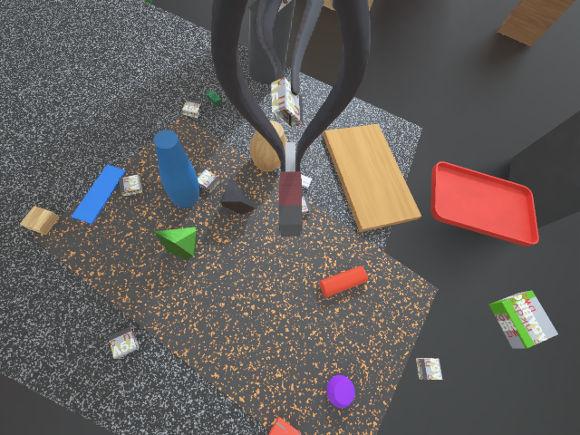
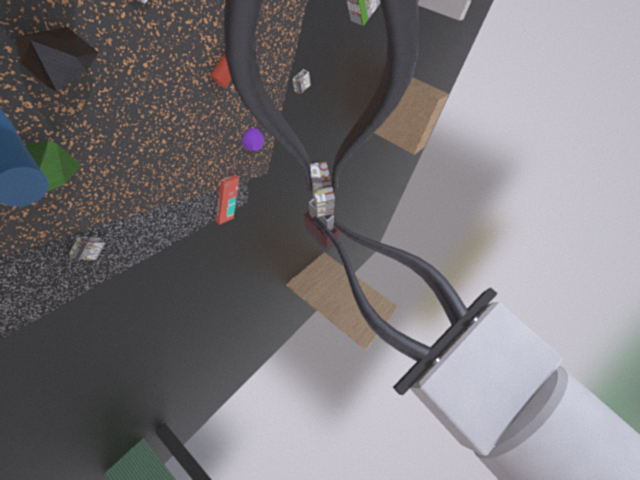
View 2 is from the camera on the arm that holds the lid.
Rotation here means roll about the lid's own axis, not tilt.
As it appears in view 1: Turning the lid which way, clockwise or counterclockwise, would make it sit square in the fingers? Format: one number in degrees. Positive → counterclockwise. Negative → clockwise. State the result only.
11
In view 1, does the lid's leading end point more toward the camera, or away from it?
Toward
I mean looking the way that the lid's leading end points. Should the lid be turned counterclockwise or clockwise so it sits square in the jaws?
Clockwise
